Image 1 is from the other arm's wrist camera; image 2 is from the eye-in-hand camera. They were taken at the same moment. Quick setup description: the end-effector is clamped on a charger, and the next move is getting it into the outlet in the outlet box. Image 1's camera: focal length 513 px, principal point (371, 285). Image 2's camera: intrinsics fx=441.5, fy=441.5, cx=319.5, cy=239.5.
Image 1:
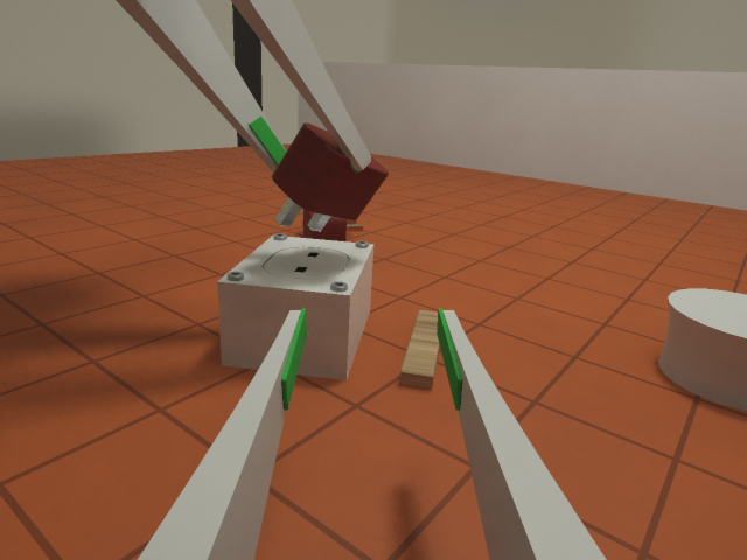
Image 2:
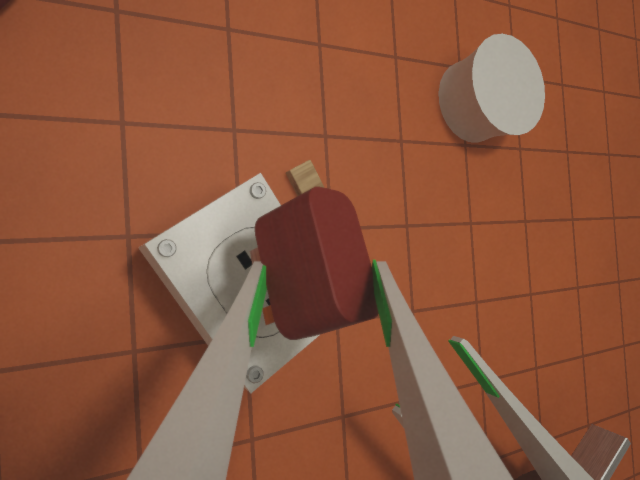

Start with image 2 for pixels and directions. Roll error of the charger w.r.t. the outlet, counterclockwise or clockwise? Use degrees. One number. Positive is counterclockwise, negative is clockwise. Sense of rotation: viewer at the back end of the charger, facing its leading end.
-30
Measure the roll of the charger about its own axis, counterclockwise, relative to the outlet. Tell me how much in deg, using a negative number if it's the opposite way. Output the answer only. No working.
-30
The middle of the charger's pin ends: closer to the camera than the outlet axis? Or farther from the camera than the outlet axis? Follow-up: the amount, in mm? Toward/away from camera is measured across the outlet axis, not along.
4.6 mm closer
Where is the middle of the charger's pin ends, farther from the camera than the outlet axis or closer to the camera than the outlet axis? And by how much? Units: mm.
4.6 mm closer
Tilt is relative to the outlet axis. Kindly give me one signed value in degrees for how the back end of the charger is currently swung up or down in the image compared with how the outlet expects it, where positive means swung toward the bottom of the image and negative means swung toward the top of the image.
-22°
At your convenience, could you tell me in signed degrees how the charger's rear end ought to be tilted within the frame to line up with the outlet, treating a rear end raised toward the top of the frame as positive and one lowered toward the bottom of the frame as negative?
-22°
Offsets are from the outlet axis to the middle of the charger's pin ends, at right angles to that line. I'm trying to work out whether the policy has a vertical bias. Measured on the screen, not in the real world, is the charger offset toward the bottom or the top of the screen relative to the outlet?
Bottom
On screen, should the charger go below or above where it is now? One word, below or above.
above
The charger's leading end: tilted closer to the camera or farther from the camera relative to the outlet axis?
closer
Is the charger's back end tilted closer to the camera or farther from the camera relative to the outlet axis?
farther
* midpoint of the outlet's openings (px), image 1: (307, 261)
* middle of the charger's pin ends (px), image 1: (298, 226)
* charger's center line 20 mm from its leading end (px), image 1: (322, 190)
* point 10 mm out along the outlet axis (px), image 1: (307, 240)
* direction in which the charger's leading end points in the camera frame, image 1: [-0.57, 0.75, 0.34]
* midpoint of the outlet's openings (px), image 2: (259, 282)
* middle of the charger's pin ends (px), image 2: (260, 287)
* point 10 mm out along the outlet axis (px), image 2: (267, 283)
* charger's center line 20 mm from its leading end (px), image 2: (299, 271)
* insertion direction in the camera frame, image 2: [-0.44, 0.05, 0.90]
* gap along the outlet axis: 15.7 mm
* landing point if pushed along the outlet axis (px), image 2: (248, 285)
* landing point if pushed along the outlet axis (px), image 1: (298, 259)
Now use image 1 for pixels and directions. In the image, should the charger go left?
No
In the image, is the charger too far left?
Yes
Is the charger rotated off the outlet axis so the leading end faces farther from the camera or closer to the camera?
farther
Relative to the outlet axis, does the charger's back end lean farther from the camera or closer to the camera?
closer
